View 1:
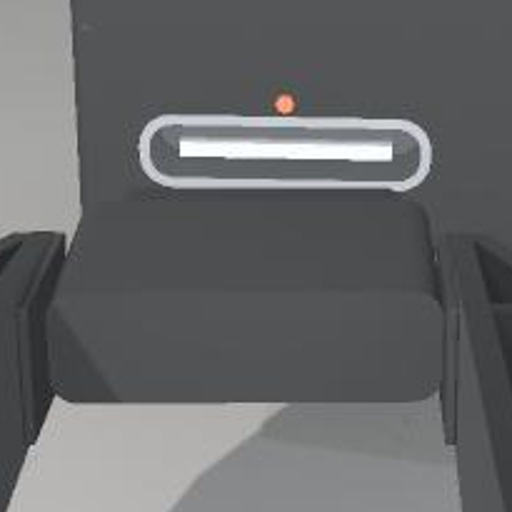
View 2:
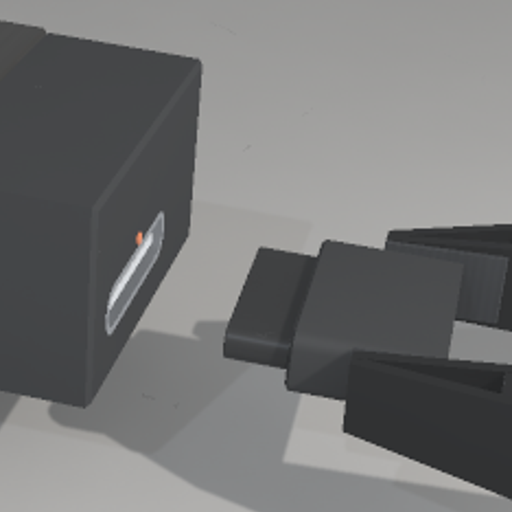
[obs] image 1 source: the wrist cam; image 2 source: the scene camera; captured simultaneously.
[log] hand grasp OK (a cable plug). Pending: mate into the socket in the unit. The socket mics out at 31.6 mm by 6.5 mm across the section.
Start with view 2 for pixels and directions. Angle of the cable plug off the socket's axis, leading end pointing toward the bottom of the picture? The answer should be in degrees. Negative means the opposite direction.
0.7
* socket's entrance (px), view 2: (136, 270)
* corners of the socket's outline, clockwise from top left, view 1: (149, 124), (420, 129), (419, 182), (151, 177)
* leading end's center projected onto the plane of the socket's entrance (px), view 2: (133, 278)
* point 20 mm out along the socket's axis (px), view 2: (252, 293)
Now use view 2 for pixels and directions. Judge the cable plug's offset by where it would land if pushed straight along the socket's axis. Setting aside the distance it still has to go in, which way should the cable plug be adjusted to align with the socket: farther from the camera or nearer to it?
Farther
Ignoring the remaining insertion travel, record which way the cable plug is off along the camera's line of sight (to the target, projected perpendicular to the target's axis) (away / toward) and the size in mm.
Toward, 1.1 mm
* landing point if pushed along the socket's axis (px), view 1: (271, 157)
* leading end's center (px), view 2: (242, 299)
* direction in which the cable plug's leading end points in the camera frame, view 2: [-0.97, -0.20, 0.11]
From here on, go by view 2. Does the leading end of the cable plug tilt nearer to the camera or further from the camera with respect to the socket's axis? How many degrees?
nearer, 1.9°
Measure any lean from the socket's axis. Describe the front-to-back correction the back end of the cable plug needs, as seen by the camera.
Leaning toward the camera
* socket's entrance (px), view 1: (285, 153)
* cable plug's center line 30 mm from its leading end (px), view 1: (248, 327)
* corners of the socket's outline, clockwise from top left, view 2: (162, 213), (160, 246), (107, 333), (109, 297)
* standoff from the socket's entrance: 18.6 mm
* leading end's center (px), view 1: (260, 212)
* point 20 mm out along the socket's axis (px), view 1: (274, 211)
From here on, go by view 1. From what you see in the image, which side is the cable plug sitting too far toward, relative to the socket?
The left
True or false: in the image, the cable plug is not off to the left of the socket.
False
